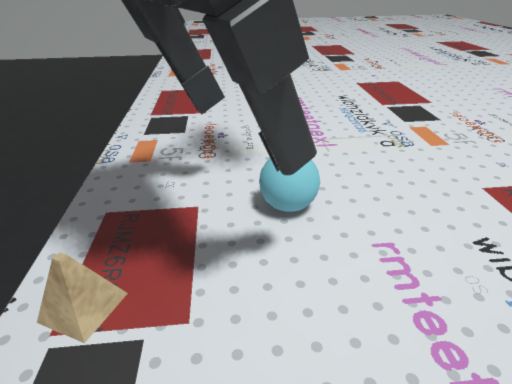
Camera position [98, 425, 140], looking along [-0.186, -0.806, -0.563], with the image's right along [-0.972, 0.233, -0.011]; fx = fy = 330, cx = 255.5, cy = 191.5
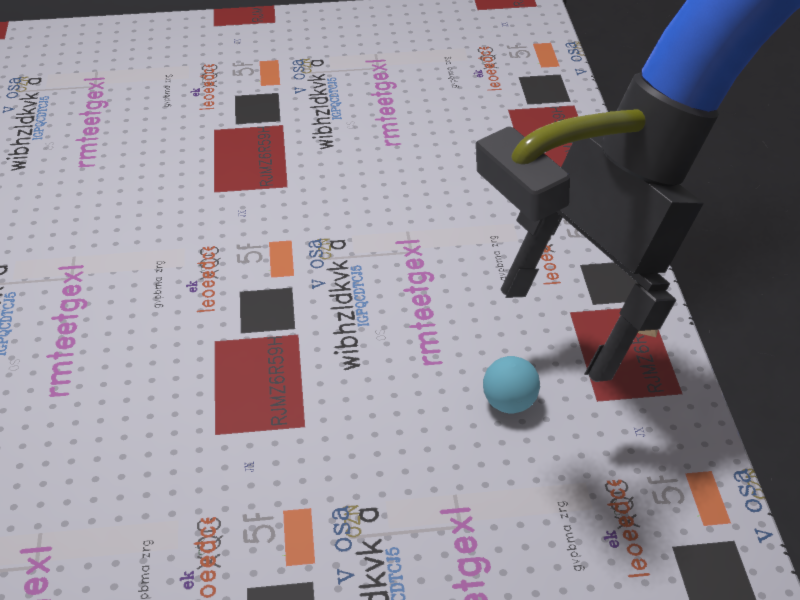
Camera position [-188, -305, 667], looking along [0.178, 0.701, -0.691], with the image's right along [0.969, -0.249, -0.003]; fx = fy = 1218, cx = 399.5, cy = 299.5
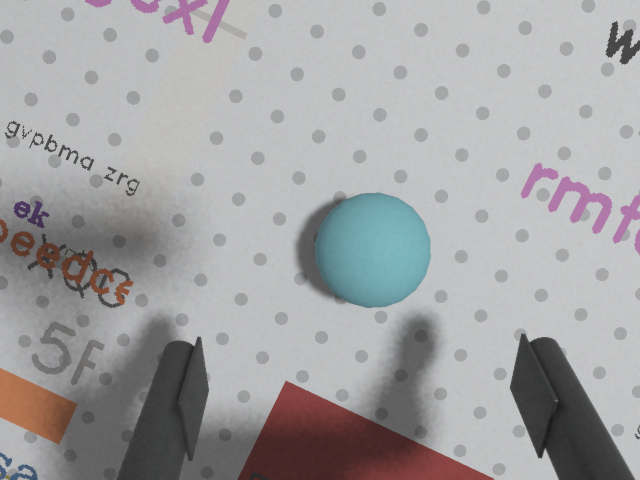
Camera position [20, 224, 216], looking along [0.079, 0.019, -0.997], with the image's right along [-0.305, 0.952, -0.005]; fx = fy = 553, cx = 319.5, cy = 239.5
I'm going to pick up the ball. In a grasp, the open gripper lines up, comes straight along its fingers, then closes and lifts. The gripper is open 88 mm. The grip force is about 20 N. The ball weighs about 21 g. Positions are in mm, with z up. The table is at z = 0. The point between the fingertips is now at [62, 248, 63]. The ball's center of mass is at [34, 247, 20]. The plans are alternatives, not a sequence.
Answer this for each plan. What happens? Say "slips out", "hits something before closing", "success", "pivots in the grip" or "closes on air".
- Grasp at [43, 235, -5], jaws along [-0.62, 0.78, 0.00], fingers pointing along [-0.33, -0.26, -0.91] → hits something before closing
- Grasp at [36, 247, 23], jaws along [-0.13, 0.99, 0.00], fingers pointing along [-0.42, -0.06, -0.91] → success
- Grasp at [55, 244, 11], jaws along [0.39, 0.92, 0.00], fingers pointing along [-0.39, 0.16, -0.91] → slips out
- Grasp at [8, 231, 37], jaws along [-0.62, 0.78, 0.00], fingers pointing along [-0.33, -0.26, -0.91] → closes on air
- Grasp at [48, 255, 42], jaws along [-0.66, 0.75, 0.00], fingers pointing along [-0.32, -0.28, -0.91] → closes on air
